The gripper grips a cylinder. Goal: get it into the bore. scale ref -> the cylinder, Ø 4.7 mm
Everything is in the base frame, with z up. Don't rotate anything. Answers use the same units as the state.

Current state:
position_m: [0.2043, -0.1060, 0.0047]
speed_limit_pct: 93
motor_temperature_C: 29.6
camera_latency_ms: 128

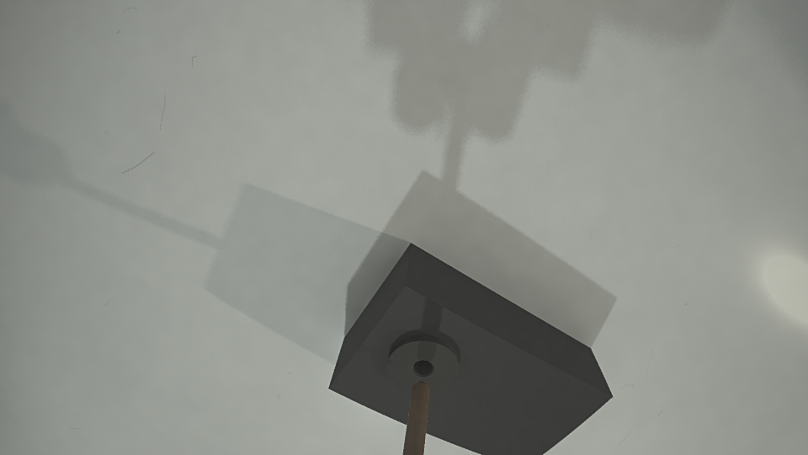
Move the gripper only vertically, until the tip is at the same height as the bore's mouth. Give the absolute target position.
[0.2043, -0.1060, 0.0005]

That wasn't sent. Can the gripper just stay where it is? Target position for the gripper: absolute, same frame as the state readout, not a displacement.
[0.2043, -0.1060, 0.0047]

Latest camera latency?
128 ms
